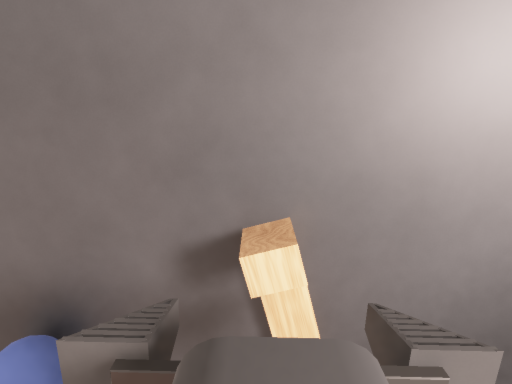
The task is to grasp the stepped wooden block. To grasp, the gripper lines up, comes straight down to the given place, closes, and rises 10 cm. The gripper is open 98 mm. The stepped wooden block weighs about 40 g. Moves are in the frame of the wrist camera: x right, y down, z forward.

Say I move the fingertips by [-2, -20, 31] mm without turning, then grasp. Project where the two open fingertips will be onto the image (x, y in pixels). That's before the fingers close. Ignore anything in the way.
[187, 260] and [345, 264]

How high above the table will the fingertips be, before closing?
29 mm

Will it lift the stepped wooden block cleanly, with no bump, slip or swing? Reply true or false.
true

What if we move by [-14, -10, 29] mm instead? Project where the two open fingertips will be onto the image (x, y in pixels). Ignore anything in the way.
[168, 278] and [327, 281]

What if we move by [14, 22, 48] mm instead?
[217, 317] and [362, 320]
